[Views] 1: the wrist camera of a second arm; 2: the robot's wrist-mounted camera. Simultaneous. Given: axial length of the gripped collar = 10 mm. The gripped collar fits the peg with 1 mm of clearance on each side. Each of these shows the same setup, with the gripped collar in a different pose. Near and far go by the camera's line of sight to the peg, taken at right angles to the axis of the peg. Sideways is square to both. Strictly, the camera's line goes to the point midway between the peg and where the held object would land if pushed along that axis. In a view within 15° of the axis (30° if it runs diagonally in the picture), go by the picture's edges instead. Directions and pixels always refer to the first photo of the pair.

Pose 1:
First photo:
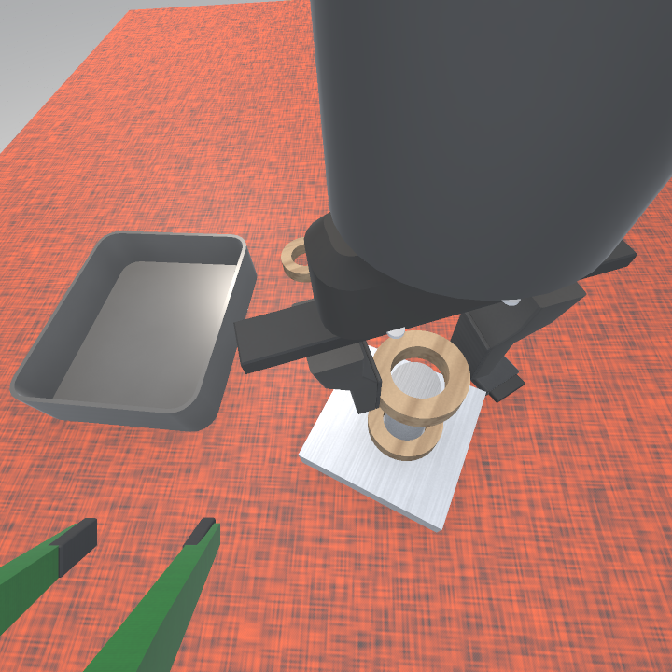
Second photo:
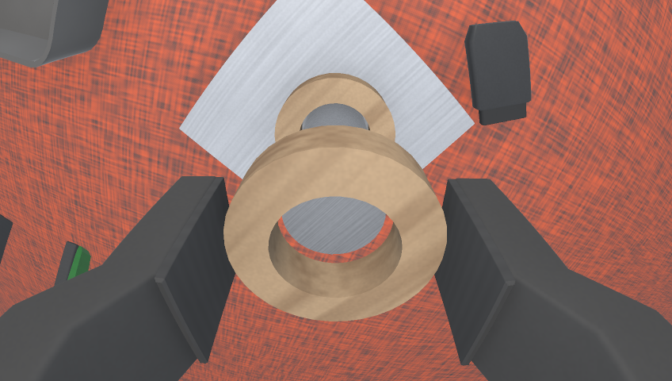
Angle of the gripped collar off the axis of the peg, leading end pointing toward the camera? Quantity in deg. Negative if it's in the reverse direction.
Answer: 0.0
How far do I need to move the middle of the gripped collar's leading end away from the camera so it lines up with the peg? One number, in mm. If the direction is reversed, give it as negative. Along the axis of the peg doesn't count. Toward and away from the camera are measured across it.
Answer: -0.2
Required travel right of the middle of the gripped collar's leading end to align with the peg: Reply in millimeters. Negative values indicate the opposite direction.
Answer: -0.3
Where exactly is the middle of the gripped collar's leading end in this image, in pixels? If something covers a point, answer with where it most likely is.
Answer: (416, 382)

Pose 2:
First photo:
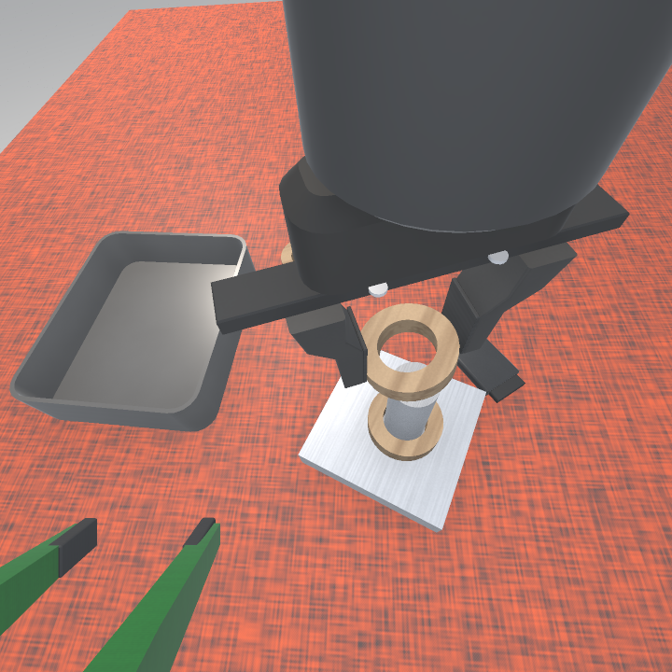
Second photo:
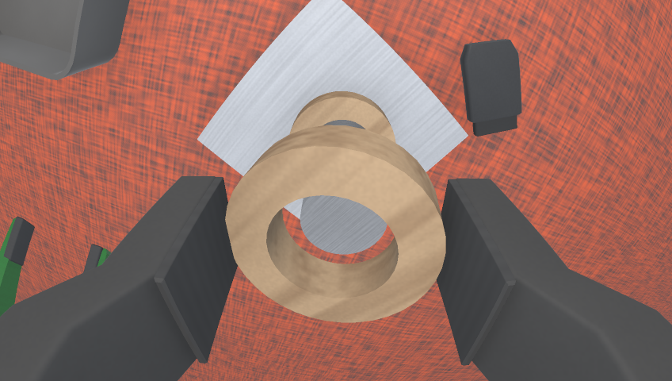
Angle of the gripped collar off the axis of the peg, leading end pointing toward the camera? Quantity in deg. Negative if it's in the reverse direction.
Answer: -4.6
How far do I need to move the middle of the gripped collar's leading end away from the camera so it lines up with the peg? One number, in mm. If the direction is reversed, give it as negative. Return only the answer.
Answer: -5.8
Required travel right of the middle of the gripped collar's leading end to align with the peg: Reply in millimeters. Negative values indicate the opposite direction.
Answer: 5.7
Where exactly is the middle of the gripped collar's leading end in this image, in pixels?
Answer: (407, 356)

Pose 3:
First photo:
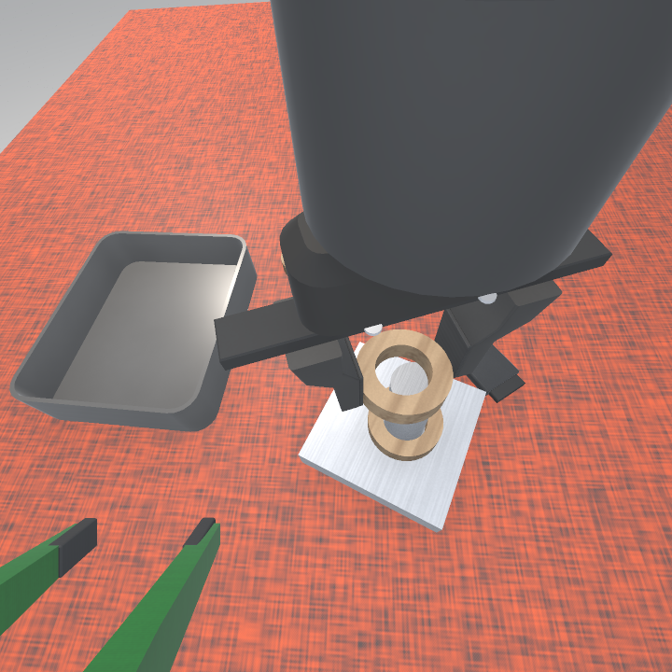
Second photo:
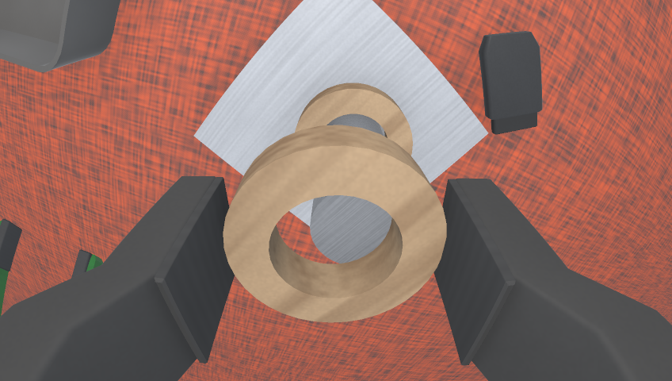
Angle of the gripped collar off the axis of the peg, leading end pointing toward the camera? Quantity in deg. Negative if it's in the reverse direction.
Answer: 2.4
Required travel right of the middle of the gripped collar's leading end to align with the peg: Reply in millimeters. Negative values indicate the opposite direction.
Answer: 6.3
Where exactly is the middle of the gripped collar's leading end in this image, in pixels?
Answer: (400, 380)
